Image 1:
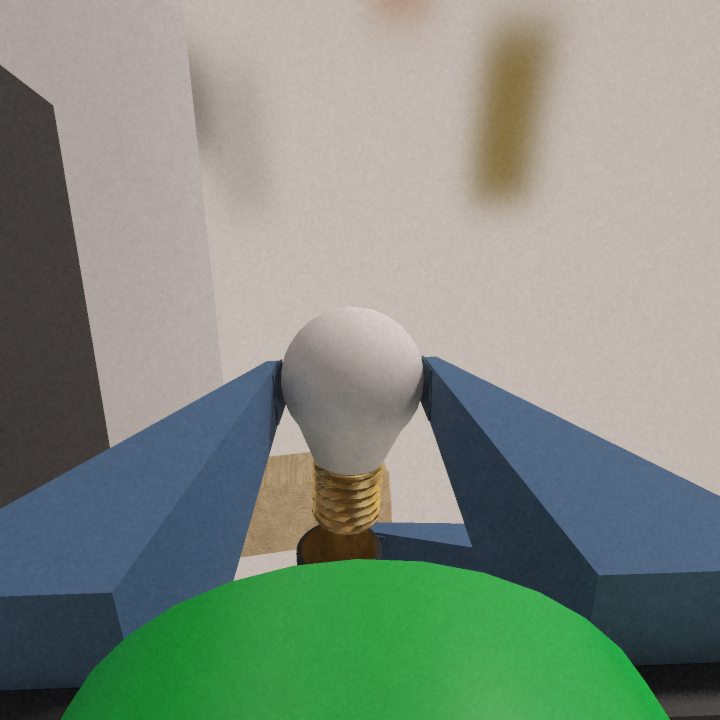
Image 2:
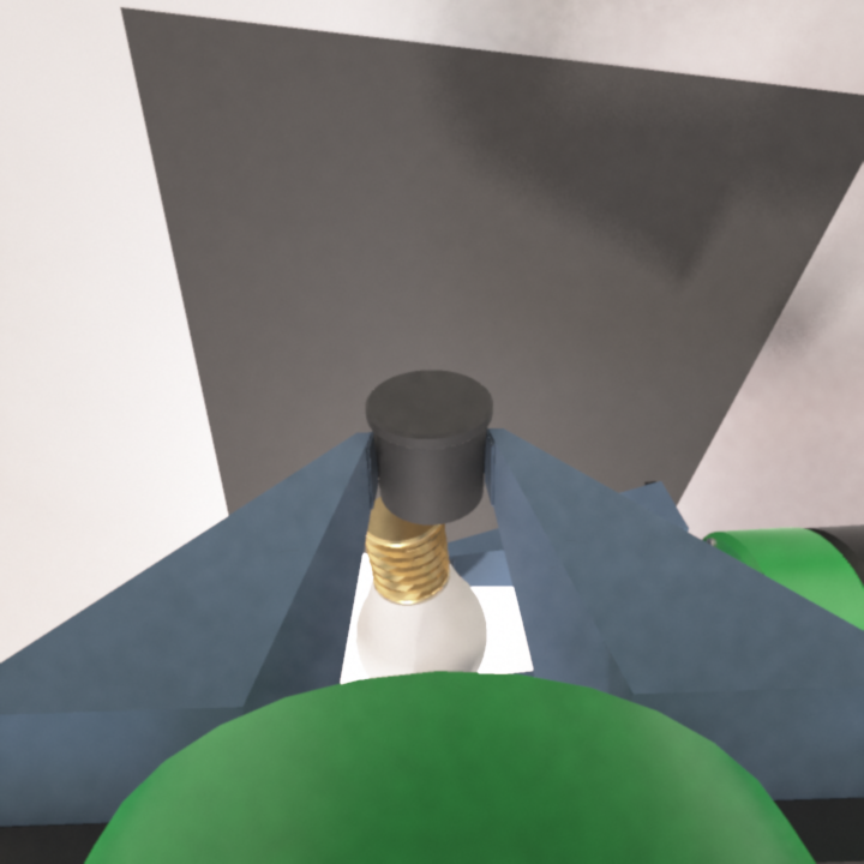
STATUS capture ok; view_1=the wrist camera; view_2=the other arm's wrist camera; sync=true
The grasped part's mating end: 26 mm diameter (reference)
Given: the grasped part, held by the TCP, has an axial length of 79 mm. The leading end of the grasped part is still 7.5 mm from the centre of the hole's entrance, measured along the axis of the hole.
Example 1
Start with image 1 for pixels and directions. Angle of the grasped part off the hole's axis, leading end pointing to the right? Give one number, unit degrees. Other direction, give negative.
-4
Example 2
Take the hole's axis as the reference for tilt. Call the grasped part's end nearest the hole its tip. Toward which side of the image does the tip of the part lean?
Left
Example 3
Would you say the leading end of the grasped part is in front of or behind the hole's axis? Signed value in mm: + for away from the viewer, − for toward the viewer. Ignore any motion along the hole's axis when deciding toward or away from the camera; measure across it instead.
9.4
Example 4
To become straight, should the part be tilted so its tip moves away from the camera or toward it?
It should be tilted so its tip moves toward the camera.
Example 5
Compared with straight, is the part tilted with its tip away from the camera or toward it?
It's tilted with its tip away from the camera.
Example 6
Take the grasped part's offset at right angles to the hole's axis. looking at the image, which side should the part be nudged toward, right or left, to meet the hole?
left
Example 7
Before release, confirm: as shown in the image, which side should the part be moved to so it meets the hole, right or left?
Left
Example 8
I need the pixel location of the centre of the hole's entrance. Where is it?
(339, 546)
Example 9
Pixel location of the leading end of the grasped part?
(345, 512)
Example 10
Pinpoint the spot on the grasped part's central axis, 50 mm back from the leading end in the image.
(351, 392)
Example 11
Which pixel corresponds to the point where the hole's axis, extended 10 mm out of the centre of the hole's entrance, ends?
(338, 522)
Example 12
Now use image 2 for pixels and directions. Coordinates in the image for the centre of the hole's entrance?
(431, 488)
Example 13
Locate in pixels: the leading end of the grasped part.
(401, 513)
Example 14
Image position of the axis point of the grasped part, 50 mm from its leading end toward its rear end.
(420, 621)
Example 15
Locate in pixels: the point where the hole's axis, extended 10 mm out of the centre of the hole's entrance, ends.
(432, 512)
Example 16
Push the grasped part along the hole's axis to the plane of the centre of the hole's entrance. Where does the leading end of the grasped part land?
(400, 495)
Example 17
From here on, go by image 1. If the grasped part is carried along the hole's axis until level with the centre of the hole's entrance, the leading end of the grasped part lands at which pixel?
(346, 529)
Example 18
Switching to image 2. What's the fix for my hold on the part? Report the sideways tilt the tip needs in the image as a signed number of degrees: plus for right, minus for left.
4°
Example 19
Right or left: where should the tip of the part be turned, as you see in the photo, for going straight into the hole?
right
